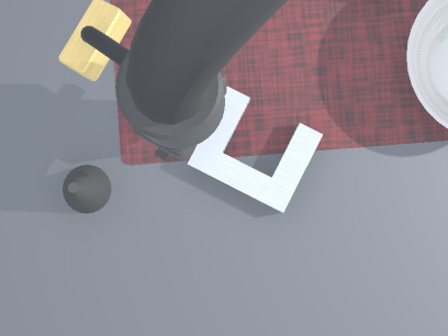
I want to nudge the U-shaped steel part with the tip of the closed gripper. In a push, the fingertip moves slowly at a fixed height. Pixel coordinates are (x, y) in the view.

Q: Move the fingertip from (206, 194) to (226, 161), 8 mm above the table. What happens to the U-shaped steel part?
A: It slides, and turns clockwise by about 10° (seen from above).
